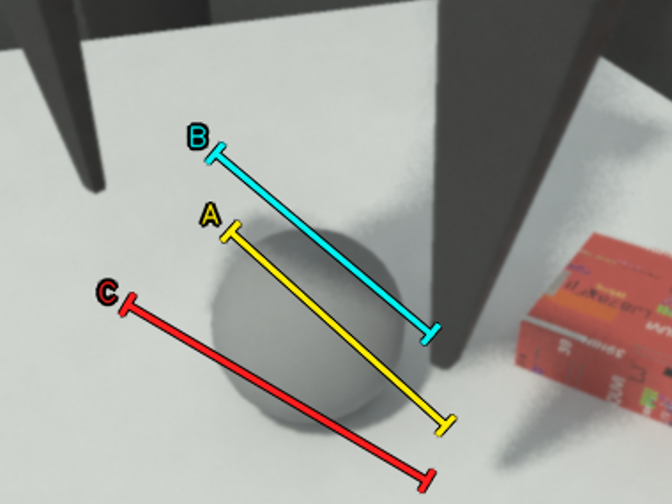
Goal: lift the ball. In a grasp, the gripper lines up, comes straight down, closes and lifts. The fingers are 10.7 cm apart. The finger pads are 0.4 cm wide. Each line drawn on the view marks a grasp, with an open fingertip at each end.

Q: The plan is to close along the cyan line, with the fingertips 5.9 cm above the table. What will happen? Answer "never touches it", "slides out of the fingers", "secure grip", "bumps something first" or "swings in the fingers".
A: never touches it
